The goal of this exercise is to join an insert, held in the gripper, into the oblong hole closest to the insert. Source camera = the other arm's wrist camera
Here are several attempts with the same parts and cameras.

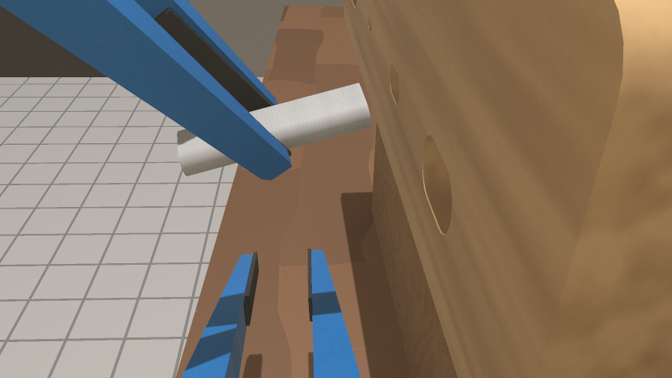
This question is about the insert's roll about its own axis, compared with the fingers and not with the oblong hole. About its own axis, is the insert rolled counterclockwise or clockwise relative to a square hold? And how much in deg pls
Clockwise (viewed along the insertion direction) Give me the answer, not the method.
0°
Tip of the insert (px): (365, 104)
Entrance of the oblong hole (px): (394, 84)
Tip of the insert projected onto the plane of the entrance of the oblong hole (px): (401, 103)

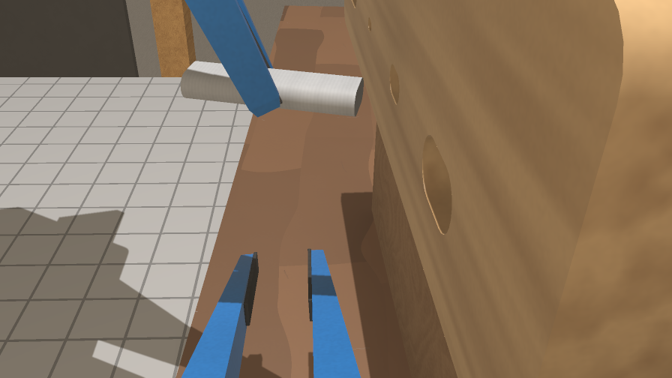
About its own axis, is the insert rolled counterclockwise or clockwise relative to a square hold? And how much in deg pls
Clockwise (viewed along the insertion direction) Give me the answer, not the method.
Clockwise, 19°
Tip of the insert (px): (359, 96)
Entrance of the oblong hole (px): (394, 84)
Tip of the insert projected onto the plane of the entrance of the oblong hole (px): (395, 95)

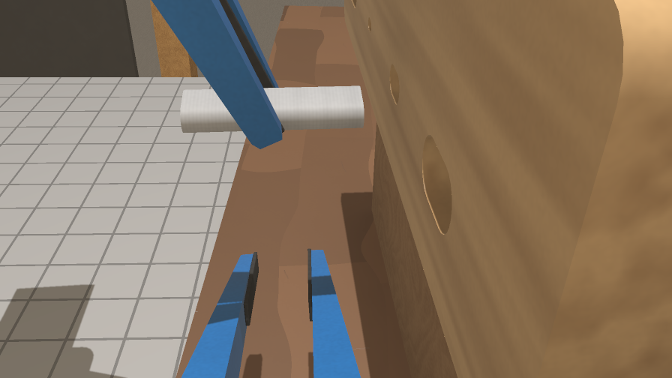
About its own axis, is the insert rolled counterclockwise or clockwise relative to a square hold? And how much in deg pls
Clockwise, 12°
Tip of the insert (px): (361, 106)
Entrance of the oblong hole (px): (394, 84)
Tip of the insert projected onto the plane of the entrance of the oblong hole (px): (392, 105)

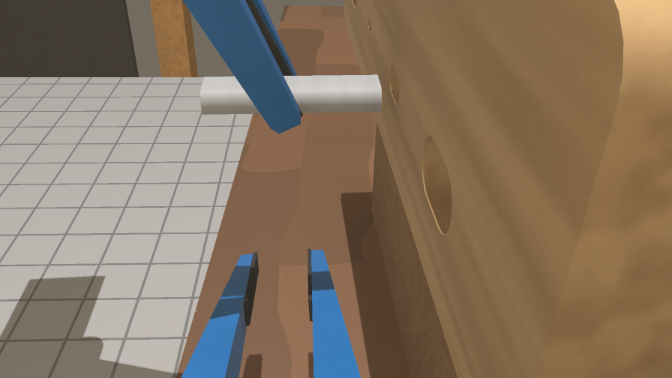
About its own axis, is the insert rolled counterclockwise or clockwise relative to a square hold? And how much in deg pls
0°
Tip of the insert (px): (378, 93)
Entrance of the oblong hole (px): (394, 84)
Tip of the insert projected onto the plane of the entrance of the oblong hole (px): (391, 92)

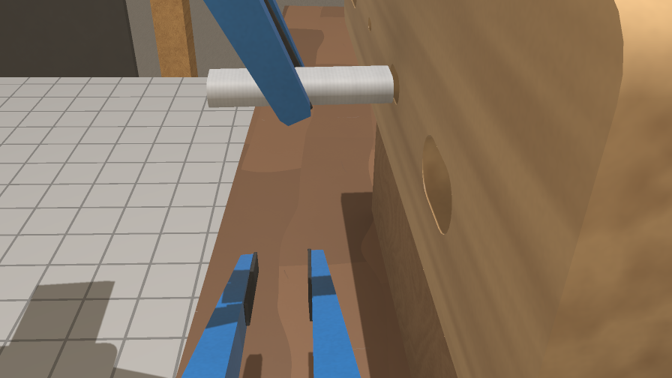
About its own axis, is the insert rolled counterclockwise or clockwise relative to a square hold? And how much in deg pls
0°
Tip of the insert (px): (389, 84)
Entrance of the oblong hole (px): (394, 84)
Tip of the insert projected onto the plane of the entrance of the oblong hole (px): (394, 84)

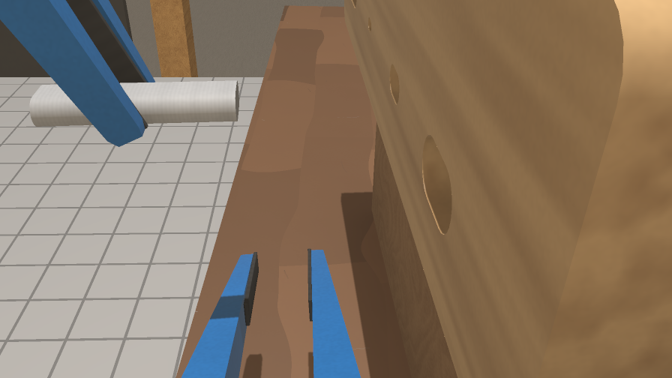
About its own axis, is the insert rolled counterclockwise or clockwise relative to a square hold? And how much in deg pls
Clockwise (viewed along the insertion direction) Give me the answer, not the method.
0°
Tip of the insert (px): (237, 100)
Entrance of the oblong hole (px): (394, 84)
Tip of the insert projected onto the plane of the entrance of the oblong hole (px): (400, 96)

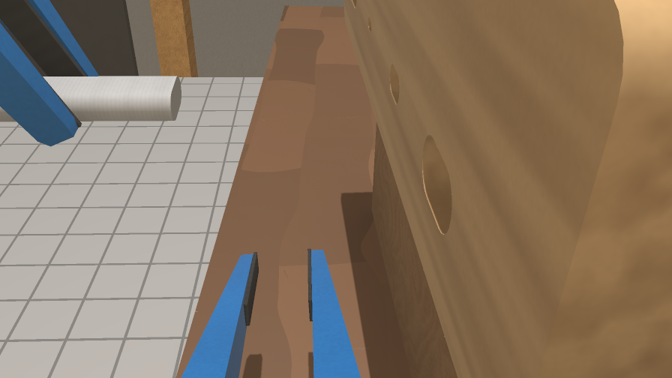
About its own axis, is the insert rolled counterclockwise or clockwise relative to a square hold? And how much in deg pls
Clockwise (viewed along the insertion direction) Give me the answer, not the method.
0°
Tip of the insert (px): (176, 98)
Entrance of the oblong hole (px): (394, 84)
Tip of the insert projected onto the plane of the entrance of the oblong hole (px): (403, 92)

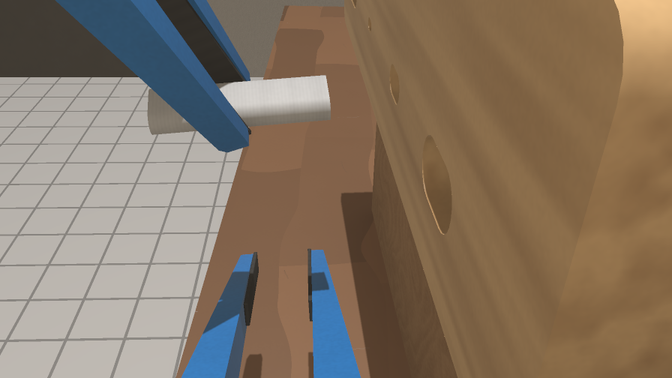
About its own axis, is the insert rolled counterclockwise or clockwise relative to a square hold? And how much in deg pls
Clockwise, 3°
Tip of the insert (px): (327, 97)
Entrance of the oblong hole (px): (394, 84)
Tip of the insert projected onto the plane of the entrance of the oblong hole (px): (391, 95)
